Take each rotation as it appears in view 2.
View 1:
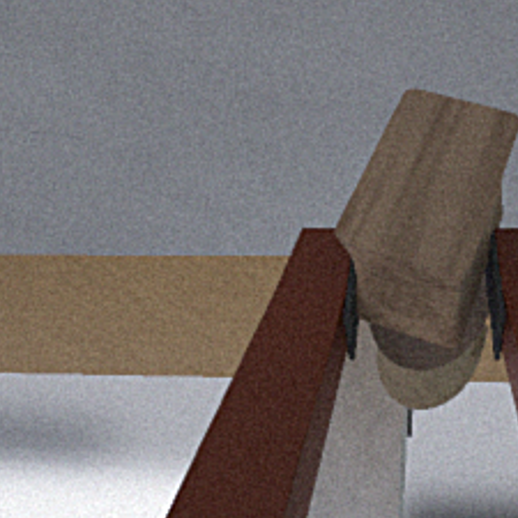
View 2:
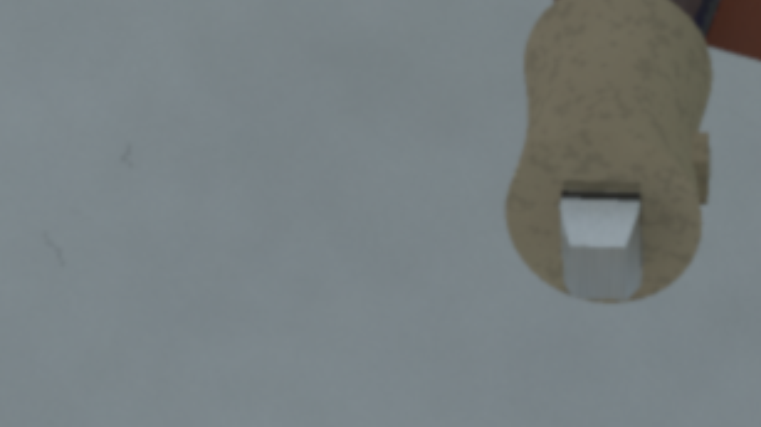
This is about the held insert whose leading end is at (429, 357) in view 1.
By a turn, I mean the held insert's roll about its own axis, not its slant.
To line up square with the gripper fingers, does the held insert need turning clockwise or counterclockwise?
clockwise
